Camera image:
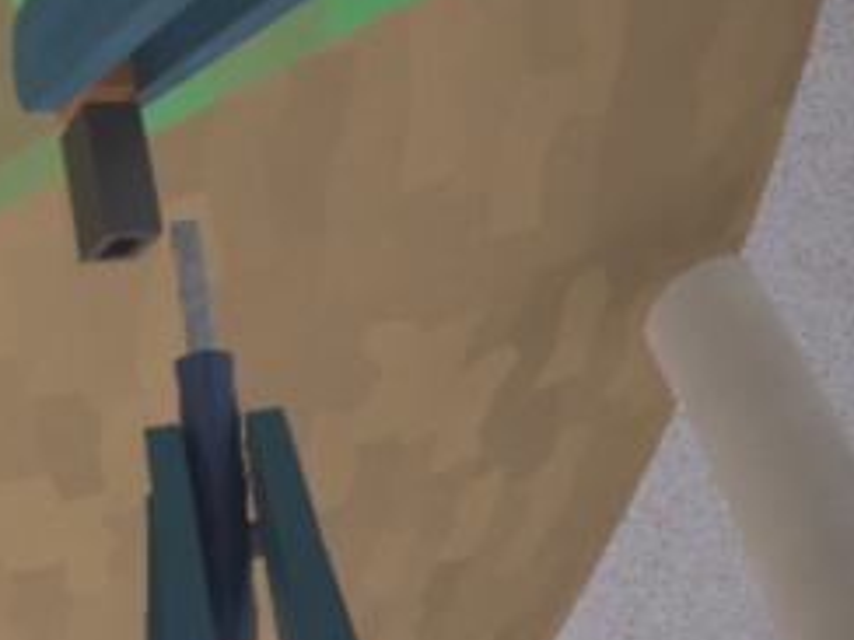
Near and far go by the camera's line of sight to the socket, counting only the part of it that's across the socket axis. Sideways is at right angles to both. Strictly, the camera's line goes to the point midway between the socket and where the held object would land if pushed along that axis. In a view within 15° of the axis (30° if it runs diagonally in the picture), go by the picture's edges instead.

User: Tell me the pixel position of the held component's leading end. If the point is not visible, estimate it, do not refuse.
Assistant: [184, 228]

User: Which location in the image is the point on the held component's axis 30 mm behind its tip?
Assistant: [221, 533]

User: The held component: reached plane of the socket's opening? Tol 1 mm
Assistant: Yes

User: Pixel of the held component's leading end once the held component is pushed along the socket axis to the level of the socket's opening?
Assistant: [184, 226]

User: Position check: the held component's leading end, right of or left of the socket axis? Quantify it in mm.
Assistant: Right, 6.8 mm

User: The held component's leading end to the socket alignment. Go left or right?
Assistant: Left

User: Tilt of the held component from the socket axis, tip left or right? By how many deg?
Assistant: Right, 1°

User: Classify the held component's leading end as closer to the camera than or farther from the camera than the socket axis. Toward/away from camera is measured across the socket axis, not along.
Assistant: Closer

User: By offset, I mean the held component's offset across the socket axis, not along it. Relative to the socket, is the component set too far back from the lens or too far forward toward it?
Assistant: Too far forward toward the lens, 3.5 mm.

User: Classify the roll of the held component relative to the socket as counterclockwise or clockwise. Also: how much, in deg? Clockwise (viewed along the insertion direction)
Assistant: Hard to tell from this view: probably between 7° counterclockwise and 36° counterclockwise. I'd look again from closer, or from another side.
